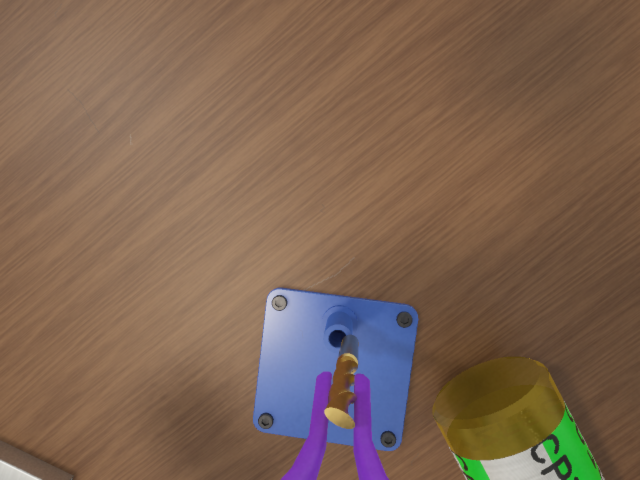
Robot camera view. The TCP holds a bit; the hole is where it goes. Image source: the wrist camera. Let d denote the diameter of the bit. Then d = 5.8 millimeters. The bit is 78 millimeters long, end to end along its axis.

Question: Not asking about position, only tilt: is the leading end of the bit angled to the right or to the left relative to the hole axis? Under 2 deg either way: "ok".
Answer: ok
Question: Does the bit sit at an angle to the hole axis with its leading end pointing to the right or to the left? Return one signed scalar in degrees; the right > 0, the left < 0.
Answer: 2
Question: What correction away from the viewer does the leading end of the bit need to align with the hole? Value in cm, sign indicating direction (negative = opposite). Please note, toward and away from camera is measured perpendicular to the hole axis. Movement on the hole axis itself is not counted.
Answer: -0.07
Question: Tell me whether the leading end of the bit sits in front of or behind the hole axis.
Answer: behind
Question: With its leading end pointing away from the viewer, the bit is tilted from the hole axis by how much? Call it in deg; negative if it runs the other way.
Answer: 7
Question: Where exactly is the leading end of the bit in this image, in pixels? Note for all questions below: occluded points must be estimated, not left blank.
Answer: [350, 342]
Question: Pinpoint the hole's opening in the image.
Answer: [337, 338]
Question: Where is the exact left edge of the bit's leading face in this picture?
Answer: [343, 342]
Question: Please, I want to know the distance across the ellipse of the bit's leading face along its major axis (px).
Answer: 14
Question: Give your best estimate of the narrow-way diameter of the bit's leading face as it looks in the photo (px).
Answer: 13
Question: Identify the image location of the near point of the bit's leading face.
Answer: [350, 336]
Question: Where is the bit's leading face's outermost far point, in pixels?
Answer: [349, 349]
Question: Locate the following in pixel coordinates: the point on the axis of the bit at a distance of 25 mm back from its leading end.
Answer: [348, 357]
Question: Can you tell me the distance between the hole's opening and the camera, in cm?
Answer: 16.1 cm
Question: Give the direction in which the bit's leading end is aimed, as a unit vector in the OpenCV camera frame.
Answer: [0.09, 0.06, 0.99]
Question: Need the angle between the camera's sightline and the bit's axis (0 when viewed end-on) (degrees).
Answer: 9
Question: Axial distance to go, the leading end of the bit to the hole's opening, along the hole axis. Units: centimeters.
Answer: 0.14 cm
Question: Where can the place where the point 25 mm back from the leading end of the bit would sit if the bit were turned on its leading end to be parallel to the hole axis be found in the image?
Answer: [350, 367]
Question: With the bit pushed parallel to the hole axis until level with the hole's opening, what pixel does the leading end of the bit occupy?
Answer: [350, 341]
